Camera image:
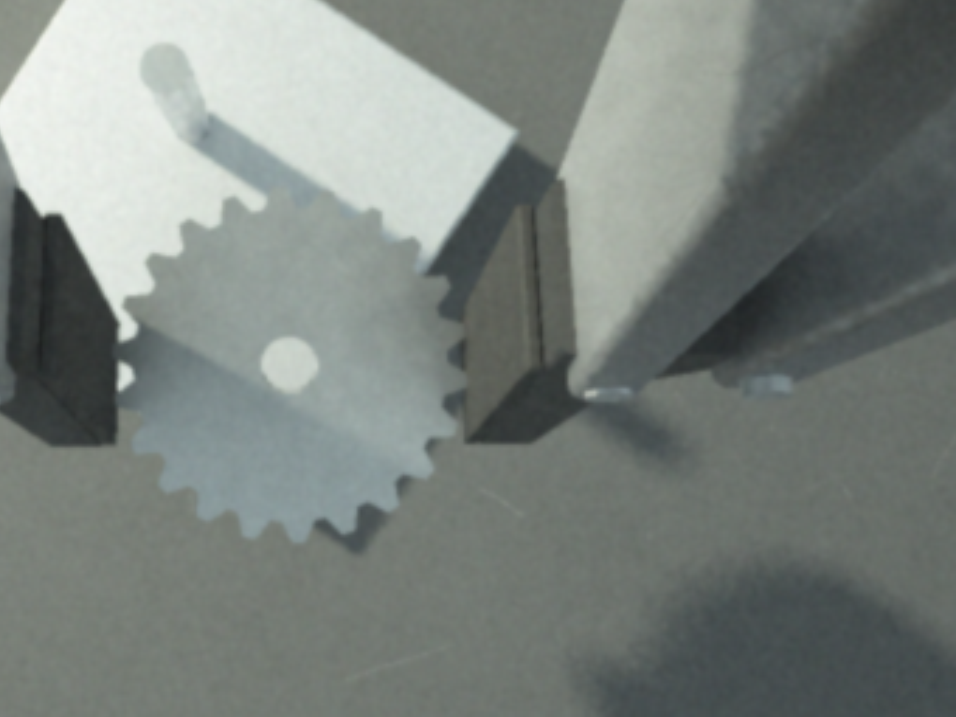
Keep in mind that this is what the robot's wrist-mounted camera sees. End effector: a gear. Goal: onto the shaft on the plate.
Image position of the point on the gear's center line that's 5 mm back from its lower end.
x=289, y=364
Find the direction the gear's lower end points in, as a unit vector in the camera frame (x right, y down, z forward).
[0.04, -0.05, 1.00]
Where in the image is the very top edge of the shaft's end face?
x=164, y=42
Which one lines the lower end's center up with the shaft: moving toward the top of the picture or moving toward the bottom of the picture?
Up
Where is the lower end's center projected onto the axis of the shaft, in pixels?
x=164, y=68
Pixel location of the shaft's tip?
x=164, y=68
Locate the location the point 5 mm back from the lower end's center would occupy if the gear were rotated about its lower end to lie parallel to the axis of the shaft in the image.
x=289, y=364
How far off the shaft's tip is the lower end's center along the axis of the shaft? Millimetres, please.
Can't tell exactly when looking along the axis: roughly 0 to 7 mm. A side view would settle it.
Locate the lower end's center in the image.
x=289, y=362
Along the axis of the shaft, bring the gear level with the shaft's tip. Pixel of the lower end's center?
x=289, y=362
